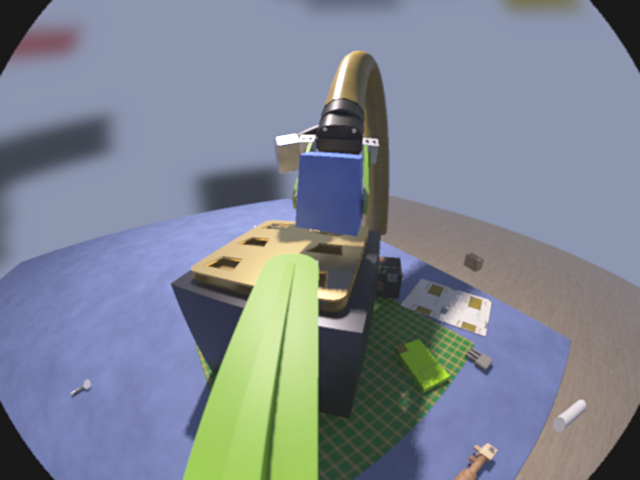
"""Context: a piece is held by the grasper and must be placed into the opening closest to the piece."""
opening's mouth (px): (326, 248)
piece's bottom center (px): (328, 233)
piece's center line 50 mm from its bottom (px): (331, 178)
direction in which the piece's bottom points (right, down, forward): [-0.03, 0.89, 0.46]
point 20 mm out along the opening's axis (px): (326, 227)
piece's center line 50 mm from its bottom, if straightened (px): (327, 177)
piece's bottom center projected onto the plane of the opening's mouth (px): (329, 244)
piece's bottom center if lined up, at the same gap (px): (326, 236)

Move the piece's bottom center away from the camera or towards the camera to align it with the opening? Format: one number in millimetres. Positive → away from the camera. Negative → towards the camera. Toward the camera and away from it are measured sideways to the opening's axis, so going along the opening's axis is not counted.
-8.9

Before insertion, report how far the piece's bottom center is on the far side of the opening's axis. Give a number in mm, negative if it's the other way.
8.9

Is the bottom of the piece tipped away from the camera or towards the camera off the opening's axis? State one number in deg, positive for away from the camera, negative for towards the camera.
6.1

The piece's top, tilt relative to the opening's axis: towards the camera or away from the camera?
towards
